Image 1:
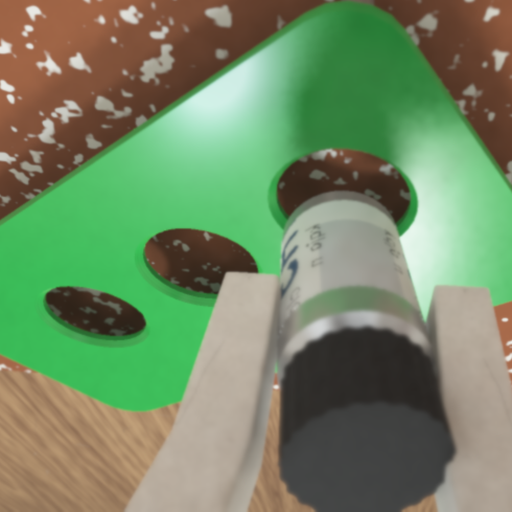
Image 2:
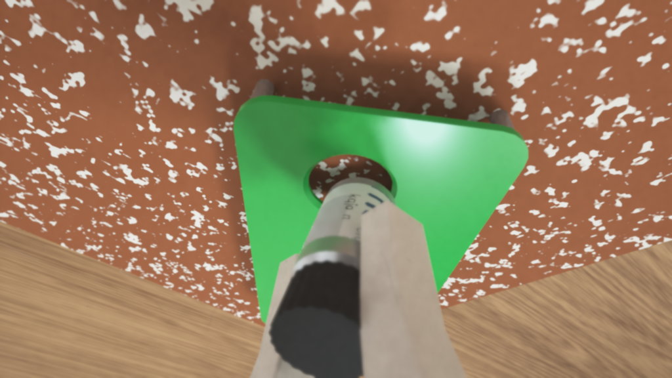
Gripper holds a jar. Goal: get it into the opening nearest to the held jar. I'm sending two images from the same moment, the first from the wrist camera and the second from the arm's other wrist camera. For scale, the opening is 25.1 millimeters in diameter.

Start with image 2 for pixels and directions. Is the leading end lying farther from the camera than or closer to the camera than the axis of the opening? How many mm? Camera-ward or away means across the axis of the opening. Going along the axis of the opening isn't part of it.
4 mm farther

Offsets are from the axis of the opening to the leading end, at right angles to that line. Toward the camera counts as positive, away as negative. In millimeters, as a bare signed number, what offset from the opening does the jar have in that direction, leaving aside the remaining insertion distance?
-4

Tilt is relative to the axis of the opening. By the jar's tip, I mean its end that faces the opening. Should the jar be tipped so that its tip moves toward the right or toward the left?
Its tip should move toward the left.

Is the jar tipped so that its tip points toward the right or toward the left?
Its tip points toward the right.

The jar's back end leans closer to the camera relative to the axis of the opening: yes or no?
Yes
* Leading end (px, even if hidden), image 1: (339, 236)
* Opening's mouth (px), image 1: (342, 205)
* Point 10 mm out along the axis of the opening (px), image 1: (338, 247)
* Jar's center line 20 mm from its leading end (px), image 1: (347, 304)
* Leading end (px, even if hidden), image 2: (361, 206)
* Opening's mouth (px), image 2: (349, 189)
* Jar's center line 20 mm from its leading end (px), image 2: (349, 248)
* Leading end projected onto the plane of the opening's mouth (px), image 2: (361, 198)
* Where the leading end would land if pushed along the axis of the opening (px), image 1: (340, 224)

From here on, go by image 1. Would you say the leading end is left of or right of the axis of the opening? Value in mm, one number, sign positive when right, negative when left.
0

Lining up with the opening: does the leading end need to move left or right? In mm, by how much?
0 mm
